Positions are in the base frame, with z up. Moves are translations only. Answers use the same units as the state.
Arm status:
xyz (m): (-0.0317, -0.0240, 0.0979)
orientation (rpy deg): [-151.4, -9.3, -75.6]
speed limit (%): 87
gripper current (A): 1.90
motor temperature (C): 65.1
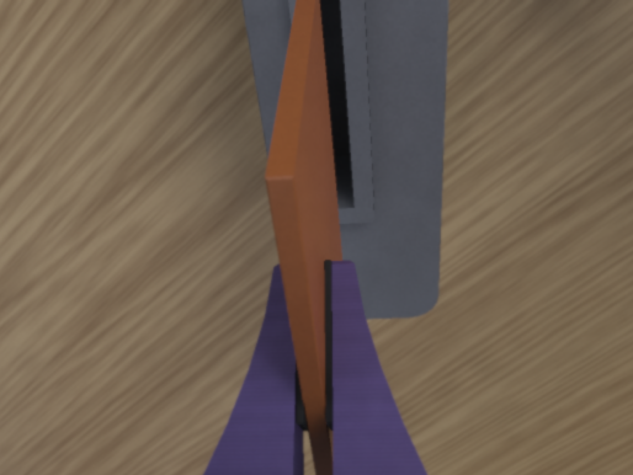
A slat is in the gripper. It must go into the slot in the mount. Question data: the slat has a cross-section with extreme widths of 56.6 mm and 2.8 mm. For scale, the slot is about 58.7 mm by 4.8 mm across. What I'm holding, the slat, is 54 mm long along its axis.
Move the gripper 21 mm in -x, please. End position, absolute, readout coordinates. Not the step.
(-0.0527, -0.0240, 0.0979)
